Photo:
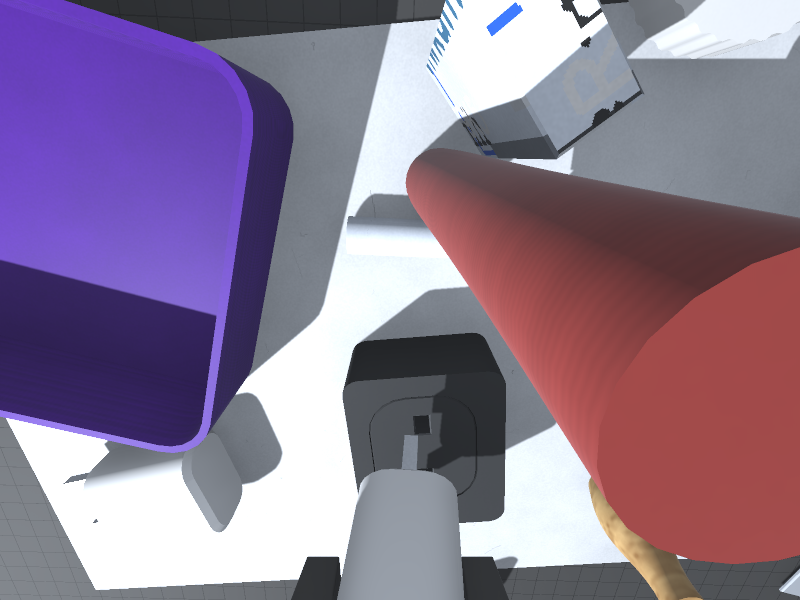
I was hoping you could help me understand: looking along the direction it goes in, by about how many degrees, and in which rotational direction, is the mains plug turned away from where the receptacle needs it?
5° clockwise

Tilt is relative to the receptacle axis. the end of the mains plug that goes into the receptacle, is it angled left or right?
right

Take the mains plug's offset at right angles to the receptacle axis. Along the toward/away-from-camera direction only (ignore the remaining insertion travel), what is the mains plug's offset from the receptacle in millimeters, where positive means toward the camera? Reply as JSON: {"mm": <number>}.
{"mm": 1.5}

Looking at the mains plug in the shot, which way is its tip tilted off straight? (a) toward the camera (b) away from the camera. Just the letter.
a

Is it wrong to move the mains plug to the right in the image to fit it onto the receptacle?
No
